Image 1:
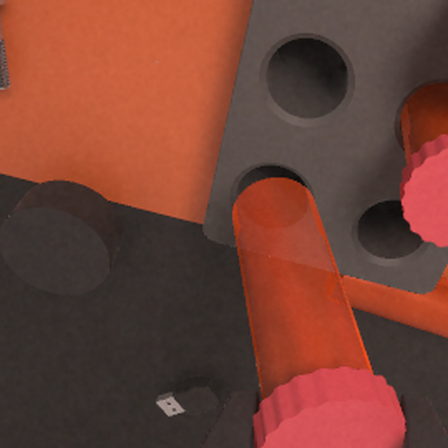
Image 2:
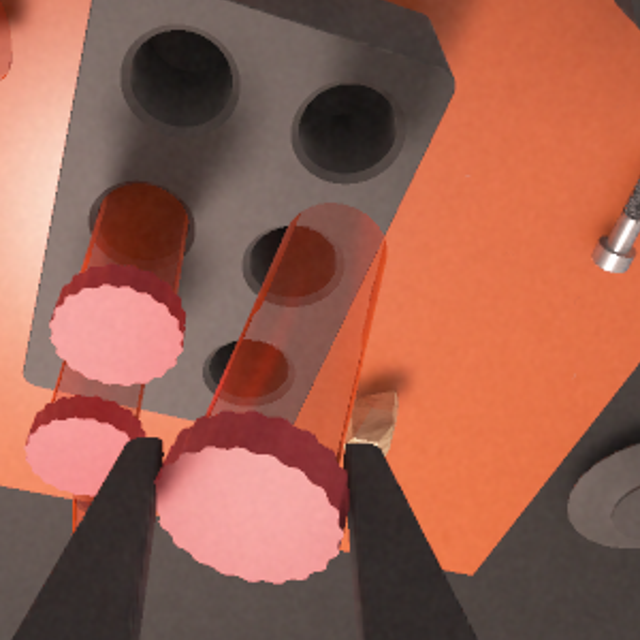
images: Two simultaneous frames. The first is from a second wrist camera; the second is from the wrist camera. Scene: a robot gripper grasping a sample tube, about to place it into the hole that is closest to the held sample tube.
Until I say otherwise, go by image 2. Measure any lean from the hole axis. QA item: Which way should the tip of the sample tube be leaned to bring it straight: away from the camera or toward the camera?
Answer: The tip should be leaned 5° toward the camera.
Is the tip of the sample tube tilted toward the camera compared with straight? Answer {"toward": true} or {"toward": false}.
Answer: {"toward": false}
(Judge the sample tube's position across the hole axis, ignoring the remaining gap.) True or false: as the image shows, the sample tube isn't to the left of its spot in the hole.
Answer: False
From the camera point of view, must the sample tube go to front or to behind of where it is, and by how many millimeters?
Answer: To front, 13.3 mm
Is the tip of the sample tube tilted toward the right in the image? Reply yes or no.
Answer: yes
